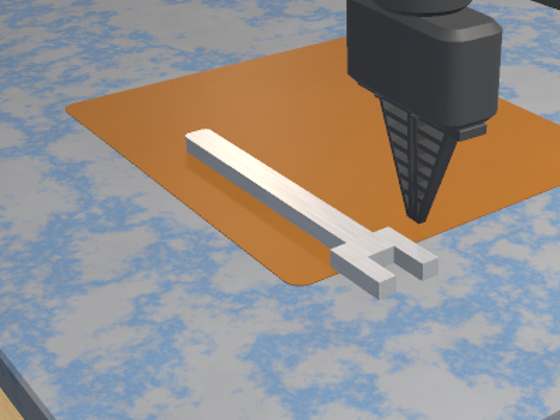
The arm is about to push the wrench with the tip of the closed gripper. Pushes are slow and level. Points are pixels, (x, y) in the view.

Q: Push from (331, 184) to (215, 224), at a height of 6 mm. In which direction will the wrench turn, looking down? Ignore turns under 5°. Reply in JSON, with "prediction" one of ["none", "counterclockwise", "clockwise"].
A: {"prediction": "counterclockwise"}
